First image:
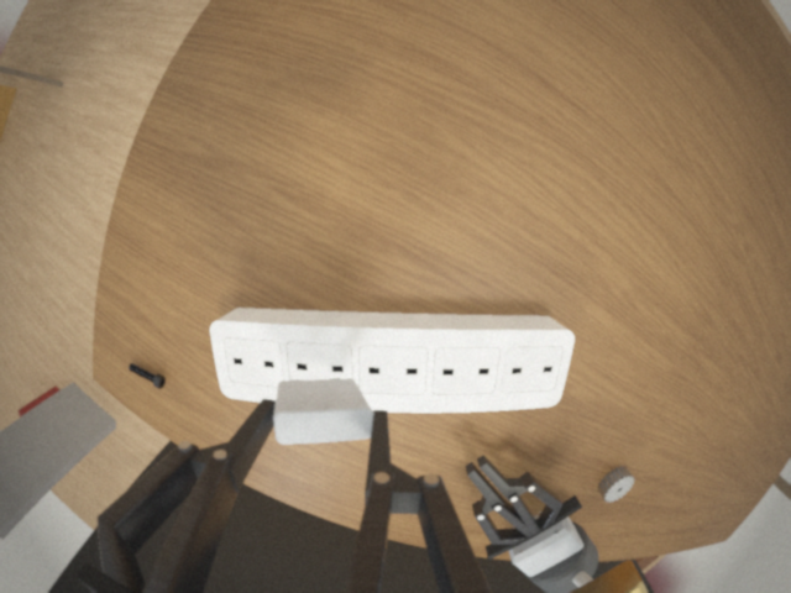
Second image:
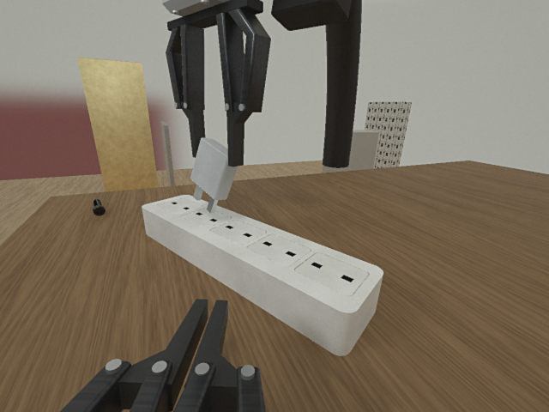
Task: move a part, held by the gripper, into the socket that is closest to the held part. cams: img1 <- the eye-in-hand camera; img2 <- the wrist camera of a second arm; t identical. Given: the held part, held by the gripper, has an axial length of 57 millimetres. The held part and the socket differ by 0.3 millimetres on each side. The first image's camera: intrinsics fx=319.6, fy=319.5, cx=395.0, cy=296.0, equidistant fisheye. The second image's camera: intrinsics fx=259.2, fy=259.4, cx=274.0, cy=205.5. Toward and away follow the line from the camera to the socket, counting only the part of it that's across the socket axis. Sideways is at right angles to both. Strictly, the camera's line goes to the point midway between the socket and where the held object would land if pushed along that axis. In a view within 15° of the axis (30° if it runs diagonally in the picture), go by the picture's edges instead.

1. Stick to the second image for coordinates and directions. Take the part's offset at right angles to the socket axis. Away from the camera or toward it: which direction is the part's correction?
Away from the camera.
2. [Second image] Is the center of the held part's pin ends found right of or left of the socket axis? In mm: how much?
2.0 mm left
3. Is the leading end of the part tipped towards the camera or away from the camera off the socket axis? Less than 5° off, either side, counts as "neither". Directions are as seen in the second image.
away
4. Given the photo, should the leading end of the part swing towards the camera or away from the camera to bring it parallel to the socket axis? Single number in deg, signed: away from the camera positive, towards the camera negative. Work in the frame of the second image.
-9
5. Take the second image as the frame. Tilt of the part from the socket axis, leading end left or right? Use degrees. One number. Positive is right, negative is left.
-18
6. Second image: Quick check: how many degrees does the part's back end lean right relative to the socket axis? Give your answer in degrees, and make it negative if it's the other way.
18
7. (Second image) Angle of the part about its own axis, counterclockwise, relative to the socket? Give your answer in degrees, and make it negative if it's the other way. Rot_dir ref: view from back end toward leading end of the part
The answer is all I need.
-1
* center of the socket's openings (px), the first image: (319, 368)
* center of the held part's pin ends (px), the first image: (314, 381)
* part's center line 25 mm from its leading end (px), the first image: (318, 398)
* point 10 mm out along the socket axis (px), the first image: (315, 375)
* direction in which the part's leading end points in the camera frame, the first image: [-0.31, -0.07, 0.95]
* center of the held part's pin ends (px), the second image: (203, 205)
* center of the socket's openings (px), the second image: (206, 217)
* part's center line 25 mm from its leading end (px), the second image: (210, 181)
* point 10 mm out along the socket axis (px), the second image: (205, 207)
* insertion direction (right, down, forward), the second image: [-0.03, 0.93, 0.35]
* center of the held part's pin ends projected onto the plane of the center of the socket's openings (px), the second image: (204, 217)
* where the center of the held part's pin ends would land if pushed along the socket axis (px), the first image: (319, 371)
